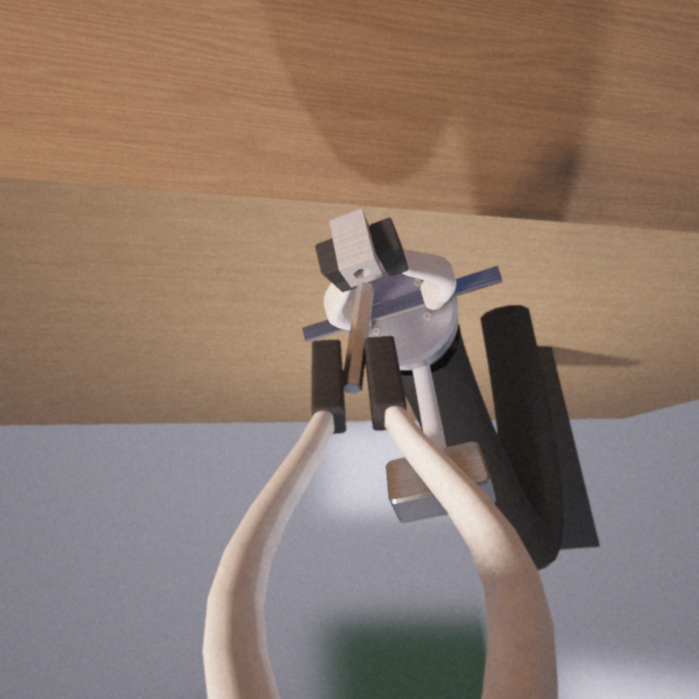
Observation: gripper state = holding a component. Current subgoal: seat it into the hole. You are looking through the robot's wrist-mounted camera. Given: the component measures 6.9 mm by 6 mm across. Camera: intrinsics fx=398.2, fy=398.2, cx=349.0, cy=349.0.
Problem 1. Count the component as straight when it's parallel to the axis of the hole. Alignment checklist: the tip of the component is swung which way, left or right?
right
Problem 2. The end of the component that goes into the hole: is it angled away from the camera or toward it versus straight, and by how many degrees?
Away from the camera, 20°
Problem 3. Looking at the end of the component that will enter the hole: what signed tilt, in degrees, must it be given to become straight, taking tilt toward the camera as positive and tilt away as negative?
20°
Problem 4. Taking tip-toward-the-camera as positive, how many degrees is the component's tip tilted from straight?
-20 degrees
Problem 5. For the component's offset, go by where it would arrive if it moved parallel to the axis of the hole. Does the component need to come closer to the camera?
Yes.
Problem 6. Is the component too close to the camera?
No.
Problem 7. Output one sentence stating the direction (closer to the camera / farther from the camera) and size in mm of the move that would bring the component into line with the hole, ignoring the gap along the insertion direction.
Move it 2 mm closer to the camera.
